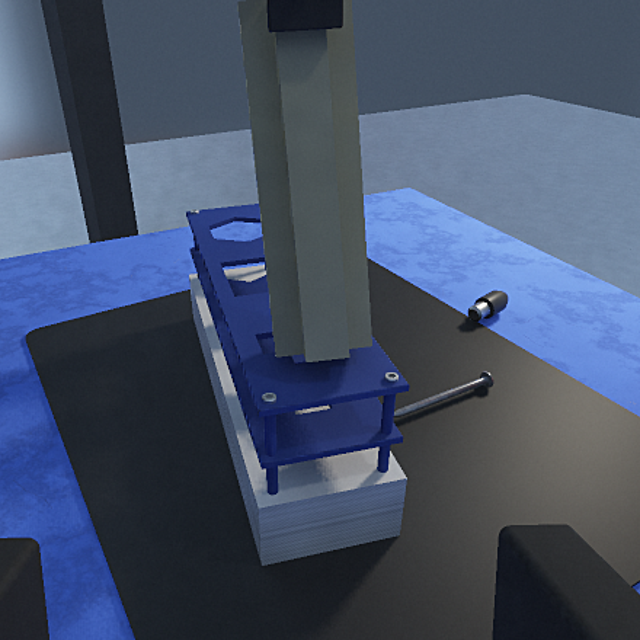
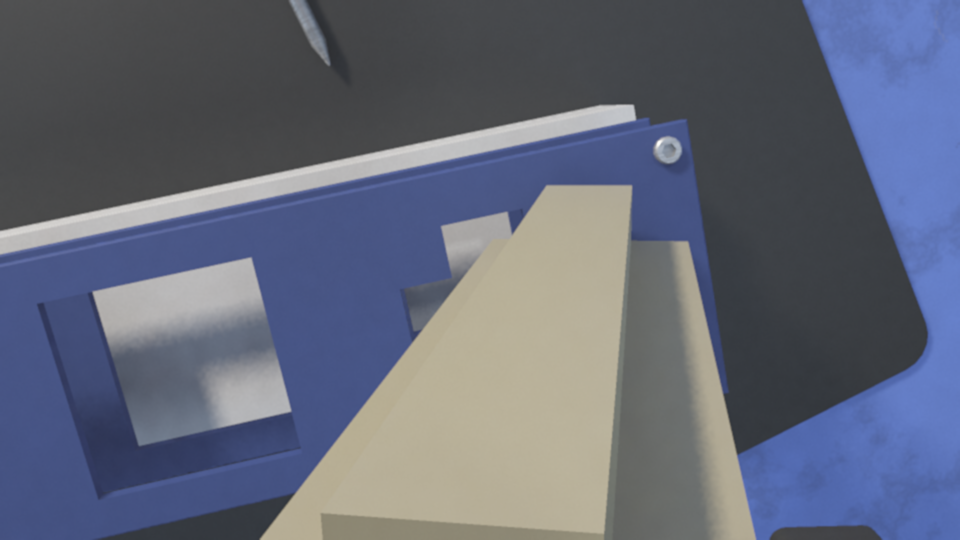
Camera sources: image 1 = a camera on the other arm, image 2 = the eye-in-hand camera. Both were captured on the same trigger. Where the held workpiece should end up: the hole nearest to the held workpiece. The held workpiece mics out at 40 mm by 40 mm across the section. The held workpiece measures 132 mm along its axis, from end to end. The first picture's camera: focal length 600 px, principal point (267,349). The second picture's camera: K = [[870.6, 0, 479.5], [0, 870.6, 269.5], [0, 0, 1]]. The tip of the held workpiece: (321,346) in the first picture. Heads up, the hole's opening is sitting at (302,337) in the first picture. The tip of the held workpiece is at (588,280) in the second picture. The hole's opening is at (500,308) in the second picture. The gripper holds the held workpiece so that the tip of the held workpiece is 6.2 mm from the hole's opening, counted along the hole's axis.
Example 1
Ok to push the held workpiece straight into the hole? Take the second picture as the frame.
Not yet. Swing the held workpiece's tail end 16° right and 4° up in the image, pivoting on its tip. Twist it 10° counterclockwise, as seen from its tail end. Move the held workpiece 17.8 mm left and 7.0 mm down in the image. Then push it straight in.
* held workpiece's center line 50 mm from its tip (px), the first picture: (311,227)
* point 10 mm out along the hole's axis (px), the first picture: (302,318)
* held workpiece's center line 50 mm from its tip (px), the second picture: (569,363)
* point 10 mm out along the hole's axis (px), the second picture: (506,319)
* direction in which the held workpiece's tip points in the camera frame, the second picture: [0.18, -0.25, 0.95]
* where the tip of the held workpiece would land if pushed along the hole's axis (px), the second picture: (582,274)
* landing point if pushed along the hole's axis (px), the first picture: (321,358)
